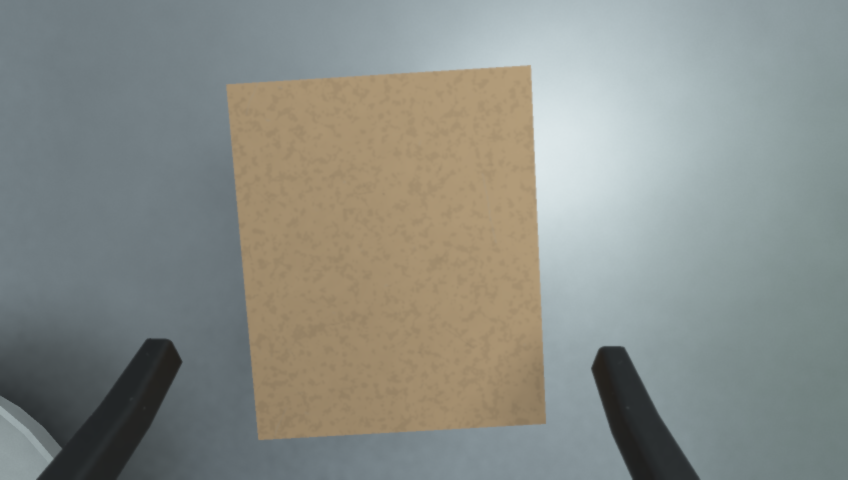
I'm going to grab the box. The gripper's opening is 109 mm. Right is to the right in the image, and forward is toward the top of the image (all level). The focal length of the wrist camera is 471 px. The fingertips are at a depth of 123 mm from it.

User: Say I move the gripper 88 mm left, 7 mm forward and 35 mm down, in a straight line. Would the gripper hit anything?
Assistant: Yes.

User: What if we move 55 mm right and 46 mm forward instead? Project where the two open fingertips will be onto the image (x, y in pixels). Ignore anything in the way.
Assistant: (387, 173) and (818, 180)

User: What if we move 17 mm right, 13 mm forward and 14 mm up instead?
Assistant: (218, 315) and (692, 323)

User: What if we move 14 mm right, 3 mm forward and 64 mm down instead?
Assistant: (298, 295) and (573, 299)

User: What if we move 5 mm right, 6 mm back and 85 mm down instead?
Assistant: (290, 305) and (536, 309)

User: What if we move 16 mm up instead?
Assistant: (140, 373) and (619, 382)

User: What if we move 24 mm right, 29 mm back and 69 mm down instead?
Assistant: (326, 367) and (590, 371)

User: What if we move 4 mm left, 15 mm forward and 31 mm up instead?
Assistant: (71, 327) and (634, 337)
